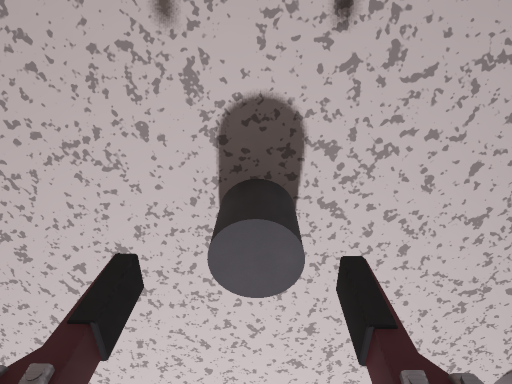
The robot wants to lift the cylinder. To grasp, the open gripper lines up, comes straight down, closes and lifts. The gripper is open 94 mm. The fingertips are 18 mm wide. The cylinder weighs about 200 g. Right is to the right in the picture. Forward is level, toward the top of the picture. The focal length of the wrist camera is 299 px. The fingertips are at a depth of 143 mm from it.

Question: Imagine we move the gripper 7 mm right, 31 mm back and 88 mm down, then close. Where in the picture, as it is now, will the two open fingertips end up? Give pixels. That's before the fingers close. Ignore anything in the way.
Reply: (197, 228) and (317, 229)

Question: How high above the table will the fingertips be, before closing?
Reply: 27 mm

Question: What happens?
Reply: It's held firmly, and lifts cleanly.

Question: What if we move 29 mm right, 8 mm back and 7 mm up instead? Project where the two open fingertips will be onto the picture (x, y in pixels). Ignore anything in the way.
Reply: (201, 295) and (402, 298)

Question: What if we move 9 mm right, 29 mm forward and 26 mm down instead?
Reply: (168, 192) and (350, 194)

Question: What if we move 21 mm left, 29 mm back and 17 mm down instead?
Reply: (124, 290) and (288, 293)
